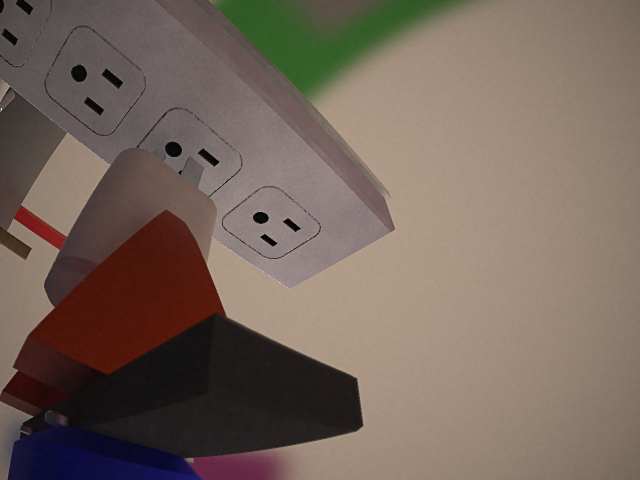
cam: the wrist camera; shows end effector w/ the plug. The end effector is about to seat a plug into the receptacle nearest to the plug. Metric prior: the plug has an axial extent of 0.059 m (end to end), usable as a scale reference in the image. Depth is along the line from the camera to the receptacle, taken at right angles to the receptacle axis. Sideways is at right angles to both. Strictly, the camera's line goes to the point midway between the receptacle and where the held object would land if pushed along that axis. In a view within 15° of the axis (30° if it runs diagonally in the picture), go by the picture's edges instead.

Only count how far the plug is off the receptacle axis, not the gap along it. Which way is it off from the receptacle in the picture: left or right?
Left
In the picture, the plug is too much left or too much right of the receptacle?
Too much left
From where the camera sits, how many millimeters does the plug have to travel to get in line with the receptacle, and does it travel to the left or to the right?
3 mm, to the right
